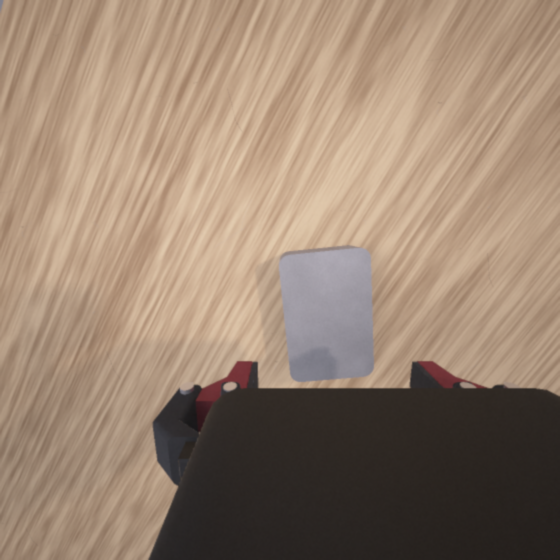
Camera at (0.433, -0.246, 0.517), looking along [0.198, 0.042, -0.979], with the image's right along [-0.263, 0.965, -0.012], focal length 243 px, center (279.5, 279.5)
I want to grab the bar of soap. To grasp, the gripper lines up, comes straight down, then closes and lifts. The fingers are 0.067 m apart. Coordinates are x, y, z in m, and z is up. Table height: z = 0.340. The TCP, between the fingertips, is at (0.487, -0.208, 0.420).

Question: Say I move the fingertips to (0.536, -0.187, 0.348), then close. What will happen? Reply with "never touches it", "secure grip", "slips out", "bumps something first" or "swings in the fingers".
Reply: never touches it

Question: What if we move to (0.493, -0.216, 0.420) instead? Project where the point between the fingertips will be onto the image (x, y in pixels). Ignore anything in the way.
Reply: (312, 380)

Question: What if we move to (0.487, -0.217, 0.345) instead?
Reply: (301, 312)
